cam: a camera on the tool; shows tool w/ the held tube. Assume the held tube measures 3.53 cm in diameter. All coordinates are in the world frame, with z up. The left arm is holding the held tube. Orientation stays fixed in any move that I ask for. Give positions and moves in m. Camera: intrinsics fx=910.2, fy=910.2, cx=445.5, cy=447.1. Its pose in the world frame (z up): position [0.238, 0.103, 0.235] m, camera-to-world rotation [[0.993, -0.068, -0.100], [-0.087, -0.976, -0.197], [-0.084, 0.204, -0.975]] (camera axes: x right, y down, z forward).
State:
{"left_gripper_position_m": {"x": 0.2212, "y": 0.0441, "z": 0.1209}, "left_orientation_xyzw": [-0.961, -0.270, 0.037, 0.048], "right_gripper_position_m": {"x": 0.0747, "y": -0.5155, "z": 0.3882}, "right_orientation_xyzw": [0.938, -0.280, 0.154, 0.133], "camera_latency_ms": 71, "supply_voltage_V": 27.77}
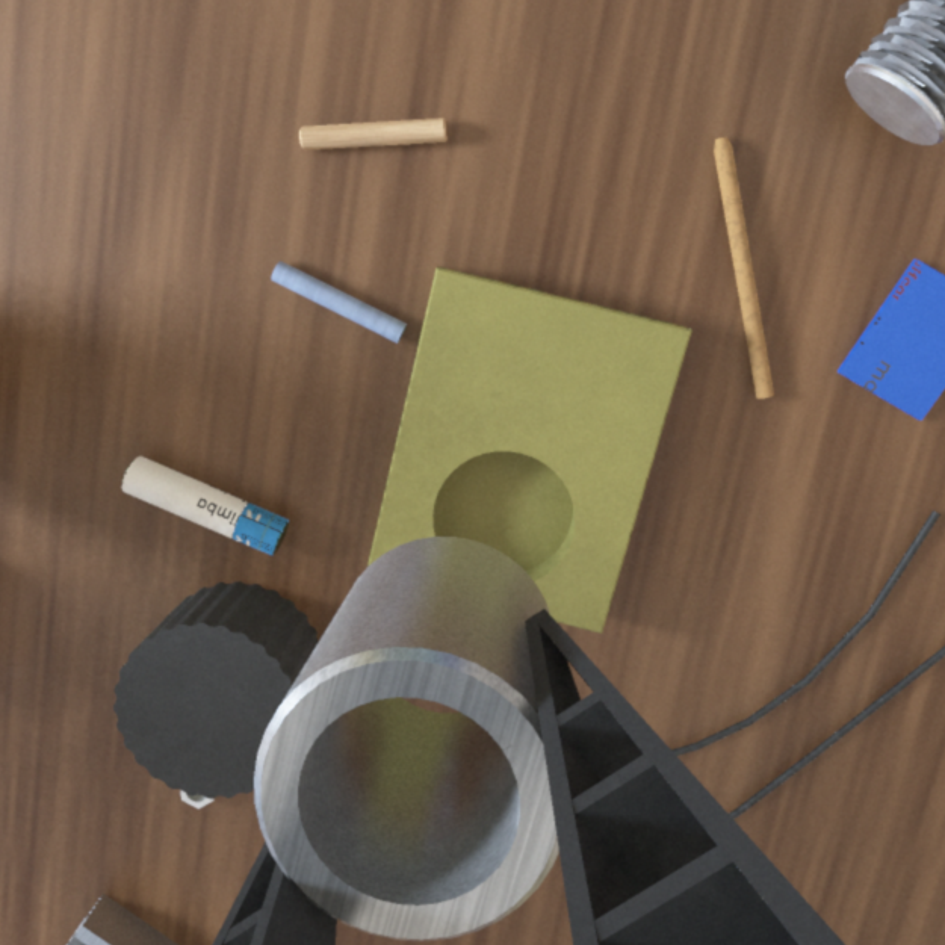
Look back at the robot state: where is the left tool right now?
{"x": 0.2212, "y": 0.0441, "z": 0.1209}
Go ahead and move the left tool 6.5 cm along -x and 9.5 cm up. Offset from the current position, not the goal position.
{"x": -0.0650, "y": 0.0000, "z": 0.0950}
